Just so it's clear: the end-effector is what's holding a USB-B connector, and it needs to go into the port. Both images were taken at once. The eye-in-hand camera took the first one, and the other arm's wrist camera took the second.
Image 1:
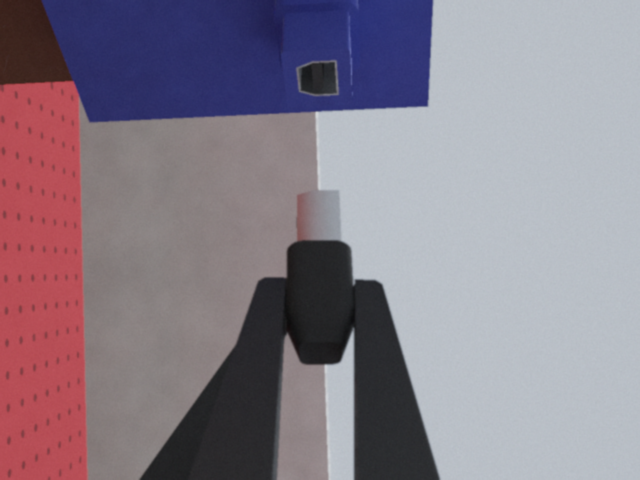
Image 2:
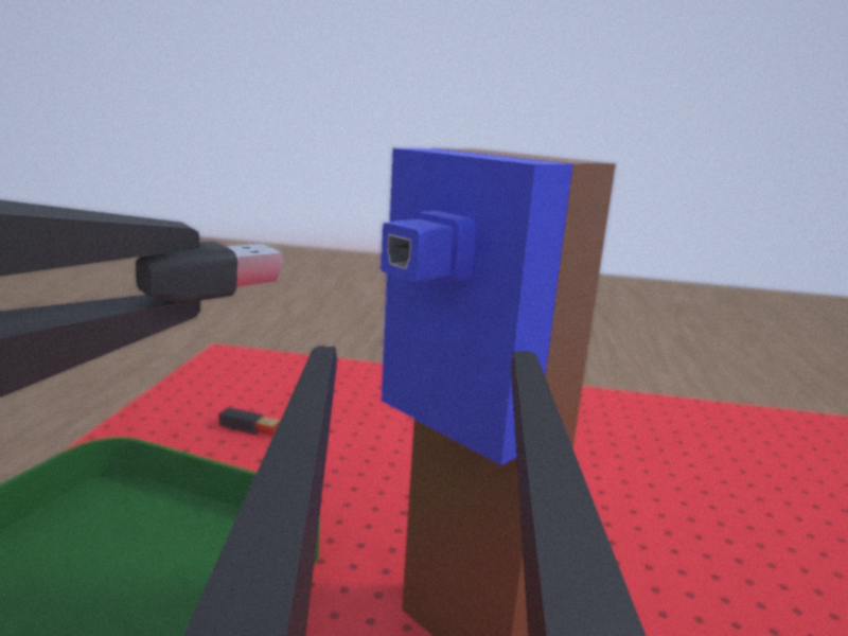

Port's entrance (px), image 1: (317, 78)
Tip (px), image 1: (317, 204)
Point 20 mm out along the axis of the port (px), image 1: (316, 145)
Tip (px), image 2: (271, 263)
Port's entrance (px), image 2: (398, 251)
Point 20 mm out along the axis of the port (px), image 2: (339, 259)
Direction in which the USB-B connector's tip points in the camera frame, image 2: [0.69, -0.16, 0.71]
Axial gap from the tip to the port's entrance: 37.5 mm
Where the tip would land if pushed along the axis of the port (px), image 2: (392, 247)
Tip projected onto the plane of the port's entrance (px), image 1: (319, 68)

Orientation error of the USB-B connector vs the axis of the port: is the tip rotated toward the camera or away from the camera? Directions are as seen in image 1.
Toward

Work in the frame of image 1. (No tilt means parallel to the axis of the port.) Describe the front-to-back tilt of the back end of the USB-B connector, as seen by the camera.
Leaning away from the camera

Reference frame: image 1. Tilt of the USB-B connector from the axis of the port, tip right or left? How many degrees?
1 degree left

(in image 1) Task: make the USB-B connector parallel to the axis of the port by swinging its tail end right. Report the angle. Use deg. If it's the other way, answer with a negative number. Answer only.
-1

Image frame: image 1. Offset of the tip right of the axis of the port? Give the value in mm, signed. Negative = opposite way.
+0.4

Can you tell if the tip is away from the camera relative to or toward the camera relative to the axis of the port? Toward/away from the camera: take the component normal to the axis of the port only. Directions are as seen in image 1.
Toward
